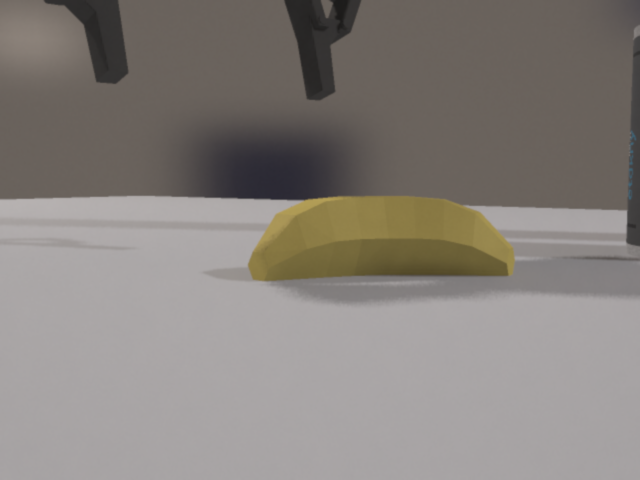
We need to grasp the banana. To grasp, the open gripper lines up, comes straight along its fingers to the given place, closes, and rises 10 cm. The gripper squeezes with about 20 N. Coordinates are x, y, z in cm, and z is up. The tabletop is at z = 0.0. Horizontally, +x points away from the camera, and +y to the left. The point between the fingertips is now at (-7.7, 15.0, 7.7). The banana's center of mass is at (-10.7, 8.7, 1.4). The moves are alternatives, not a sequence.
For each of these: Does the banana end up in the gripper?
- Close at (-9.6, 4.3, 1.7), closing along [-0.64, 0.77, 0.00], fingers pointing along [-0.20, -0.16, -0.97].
No
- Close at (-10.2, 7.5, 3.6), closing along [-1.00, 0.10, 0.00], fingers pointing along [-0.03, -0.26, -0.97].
No
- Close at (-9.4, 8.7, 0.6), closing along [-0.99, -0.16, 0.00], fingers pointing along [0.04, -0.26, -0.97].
Yes
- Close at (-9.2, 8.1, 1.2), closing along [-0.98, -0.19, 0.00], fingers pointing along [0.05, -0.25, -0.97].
Yes
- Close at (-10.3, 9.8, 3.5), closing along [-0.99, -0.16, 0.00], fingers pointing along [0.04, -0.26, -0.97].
No
